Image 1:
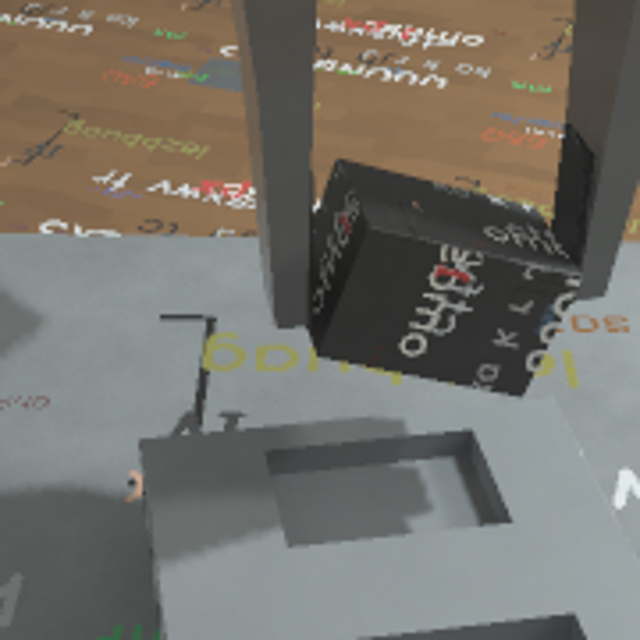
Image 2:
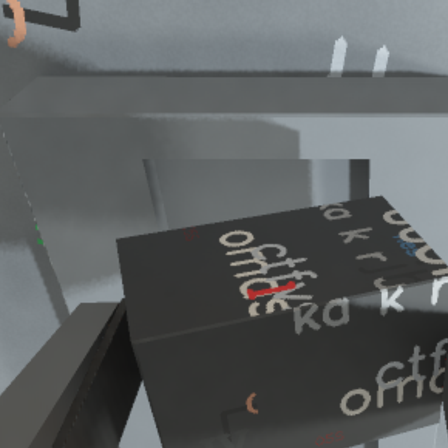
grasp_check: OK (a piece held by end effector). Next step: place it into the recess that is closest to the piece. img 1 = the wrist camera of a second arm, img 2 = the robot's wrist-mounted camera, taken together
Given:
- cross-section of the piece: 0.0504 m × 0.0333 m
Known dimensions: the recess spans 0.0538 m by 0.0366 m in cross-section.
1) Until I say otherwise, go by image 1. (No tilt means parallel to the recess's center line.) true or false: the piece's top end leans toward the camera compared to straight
false
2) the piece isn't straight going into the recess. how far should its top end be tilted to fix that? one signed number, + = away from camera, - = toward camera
-7°
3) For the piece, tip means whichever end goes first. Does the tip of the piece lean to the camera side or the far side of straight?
It leans to the camera side, by 7°.
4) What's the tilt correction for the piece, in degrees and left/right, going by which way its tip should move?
18° right
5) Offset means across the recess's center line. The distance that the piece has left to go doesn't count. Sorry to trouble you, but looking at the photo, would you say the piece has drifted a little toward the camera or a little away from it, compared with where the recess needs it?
away
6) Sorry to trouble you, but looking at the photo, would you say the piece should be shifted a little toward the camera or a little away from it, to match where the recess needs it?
toward
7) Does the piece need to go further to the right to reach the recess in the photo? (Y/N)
N
